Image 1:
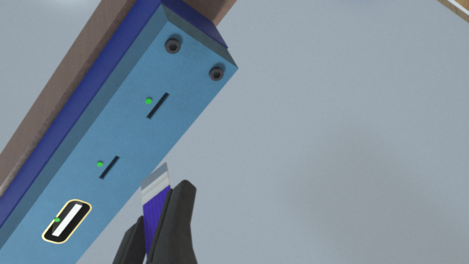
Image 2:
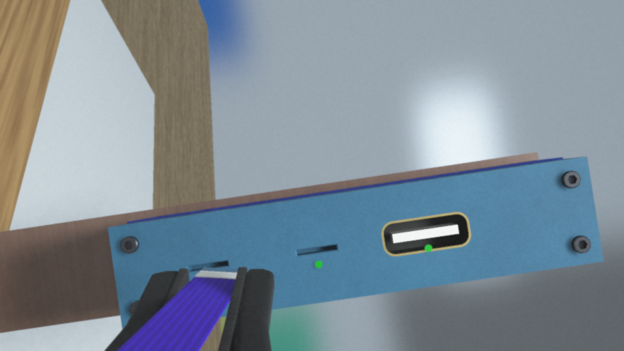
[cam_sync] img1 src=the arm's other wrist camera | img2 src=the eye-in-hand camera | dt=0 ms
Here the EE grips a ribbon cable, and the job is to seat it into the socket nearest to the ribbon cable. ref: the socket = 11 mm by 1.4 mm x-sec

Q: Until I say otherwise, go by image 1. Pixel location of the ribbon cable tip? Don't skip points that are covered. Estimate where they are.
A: (153, 172)
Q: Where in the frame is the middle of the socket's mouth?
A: (158, 105)
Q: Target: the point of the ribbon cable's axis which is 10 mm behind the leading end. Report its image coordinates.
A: (156, 195)
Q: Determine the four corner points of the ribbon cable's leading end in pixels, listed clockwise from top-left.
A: (140, 182), (165, 162), (166, 162), (141, 182)
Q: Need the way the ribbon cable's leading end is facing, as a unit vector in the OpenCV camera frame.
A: [-0.23, -0.56, 0.79]
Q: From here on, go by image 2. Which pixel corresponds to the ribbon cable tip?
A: (226, 269)
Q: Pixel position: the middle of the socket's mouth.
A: (207, 266)
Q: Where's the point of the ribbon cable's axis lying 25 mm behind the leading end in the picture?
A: (203, 296)
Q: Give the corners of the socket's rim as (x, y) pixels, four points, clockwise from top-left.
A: (187, 266), (227, 260), (228, 265), (188, 271)
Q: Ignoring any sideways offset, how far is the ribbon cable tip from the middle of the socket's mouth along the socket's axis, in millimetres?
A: 23.2 mm
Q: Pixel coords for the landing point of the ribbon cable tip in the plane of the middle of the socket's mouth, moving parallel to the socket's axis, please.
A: (241, 256)
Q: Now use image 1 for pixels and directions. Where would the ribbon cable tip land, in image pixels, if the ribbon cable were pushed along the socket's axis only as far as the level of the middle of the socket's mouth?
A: (145, 127)
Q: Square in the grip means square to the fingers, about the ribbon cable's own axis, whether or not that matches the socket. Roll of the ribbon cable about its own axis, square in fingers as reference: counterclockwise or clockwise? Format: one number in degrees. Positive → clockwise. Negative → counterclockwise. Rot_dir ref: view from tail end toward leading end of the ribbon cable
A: 4.9
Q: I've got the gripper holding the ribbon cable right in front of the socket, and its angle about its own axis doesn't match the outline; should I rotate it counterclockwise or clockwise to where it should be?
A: Rotate it 11.9° counterclockwise.
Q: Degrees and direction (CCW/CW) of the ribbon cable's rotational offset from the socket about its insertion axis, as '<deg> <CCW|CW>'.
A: 11.9 CW
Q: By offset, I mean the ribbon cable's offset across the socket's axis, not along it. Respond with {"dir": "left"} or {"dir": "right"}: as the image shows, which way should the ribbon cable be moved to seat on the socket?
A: {"dir": "right"}
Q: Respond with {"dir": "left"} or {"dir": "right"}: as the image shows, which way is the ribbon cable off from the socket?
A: {"dir": "left"}
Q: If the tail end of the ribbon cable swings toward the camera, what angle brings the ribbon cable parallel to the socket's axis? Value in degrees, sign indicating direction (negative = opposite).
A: -1.6
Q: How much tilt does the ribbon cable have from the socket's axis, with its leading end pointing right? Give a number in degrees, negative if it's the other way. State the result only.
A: 2.0
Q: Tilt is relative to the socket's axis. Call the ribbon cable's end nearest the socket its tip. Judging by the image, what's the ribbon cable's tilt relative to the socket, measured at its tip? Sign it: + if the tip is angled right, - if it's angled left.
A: 2.0°
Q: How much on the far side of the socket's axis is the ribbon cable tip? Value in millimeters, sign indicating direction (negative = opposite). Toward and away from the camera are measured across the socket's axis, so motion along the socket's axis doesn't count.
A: 7.8
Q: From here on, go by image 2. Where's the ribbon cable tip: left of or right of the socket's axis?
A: right
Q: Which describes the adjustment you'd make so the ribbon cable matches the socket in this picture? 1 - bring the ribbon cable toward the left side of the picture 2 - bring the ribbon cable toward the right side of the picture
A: 1
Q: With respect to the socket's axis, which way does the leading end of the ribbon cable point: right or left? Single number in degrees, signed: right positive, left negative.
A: -0.6
